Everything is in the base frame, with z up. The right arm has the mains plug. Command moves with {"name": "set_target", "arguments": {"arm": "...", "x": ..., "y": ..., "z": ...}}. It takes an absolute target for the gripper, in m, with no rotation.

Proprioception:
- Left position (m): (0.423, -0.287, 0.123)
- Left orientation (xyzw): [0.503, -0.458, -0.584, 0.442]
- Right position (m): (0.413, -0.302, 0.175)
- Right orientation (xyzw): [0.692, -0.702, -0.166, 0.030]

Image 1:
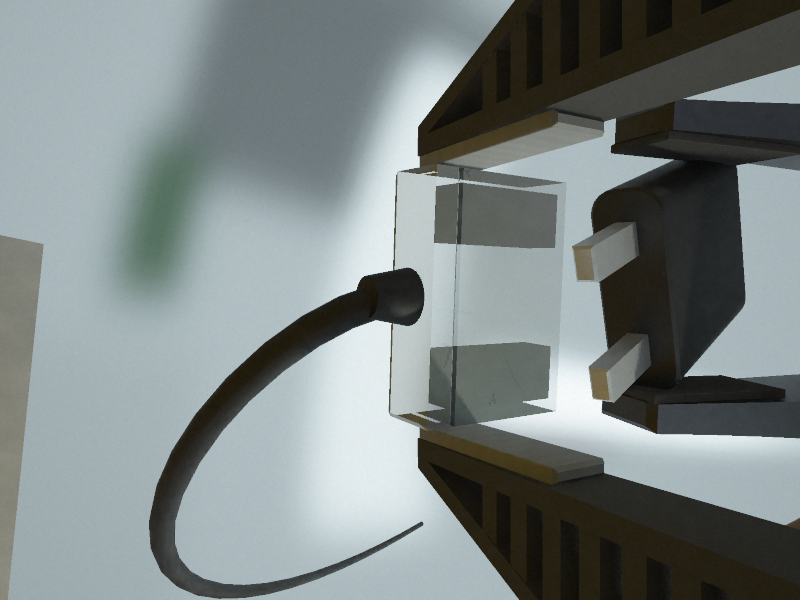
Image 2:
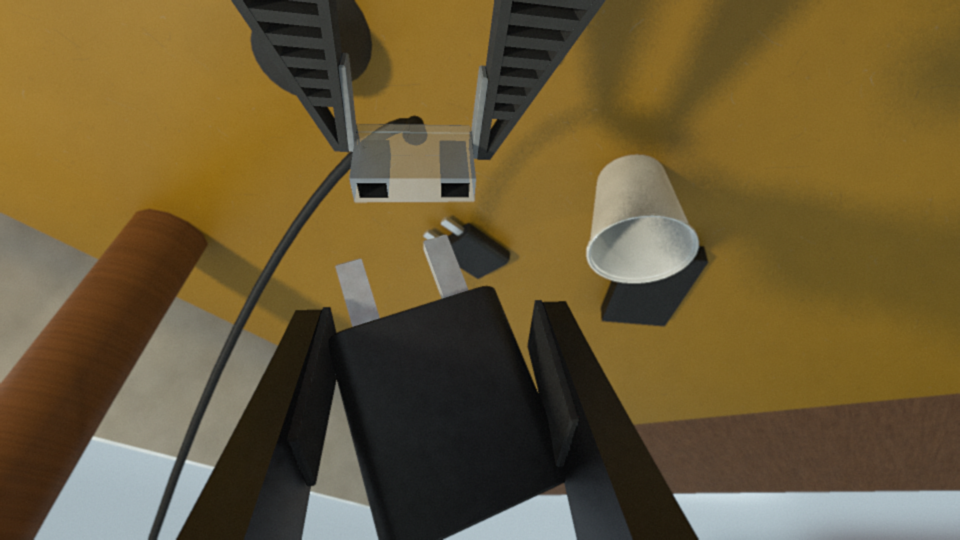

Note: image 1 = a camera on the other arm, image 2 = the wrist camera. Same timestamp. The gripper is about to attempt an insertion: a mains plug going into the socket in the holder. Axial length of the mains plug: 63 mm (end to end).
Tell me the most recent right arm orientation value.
[0.692, -0.702, -0.166, 0.030]

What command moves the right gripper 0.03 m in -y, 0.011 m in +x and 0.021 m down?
{"name": "set_target", "arguments": {"arm": "right", "x": 0.424, "y": -0.332, "z": 0.154}}
